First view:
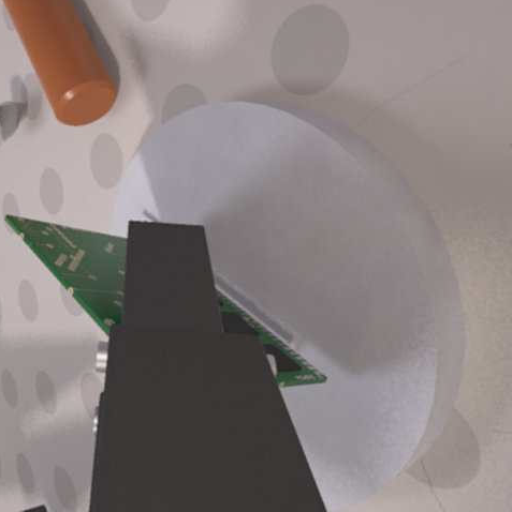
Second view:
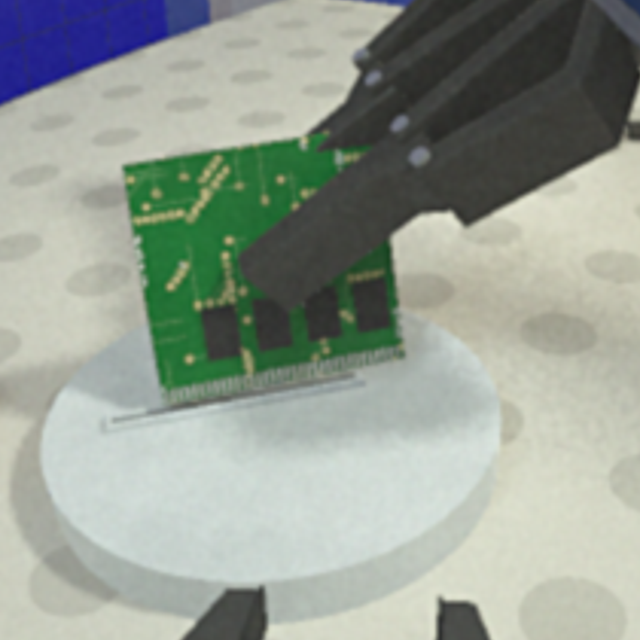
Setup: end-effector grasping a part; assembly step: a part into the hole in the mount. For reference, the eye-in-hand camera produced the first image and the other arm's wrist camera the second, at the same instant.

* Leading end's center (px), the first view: (231, 303)
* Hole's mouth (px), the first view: (206, 273)
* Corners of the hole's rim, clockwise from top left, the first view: (144, 220), (290, 336), (287, 343), (142, 225)
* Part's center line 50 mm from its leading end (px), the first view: (117, 292)
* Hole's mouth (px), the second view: (234, 397)
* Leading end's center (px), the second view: (285, 380)
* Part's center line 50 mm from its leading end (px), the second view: (259, 202)
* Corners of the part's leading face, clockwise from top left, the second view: (167, 402), (399, 357), (400, 359), (168, 404)
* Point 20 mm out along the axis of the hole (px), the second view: (225, 336)
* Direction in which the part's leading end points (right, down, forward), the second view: [0.10, 0.95, 0.30]
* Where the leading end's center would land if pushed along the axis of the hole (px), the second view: (286, 389)
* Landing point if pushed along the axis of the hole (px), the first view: (237, 301)

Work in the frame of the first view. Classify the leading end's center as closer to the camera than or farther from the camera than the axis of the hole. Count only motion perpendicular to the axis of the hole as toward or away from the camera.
Closer

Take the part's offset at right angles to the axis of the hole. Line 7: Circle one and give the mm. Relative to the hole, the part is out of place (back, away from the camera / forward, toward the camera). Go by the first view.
Forward, toward the camera, 9.7 mm

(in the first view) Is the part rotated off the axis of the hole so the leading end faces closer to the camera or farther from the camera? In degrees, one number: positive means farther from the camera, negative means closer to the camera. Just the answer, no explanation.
13

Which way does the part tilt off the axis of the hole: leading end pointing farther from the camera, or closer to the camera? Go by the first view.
Farther

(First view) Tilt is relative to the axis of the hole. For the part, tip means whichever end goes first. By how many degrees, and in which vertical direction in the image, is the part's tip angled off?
13° down

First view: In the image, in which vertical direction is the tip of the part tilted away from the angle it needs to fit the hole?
Down
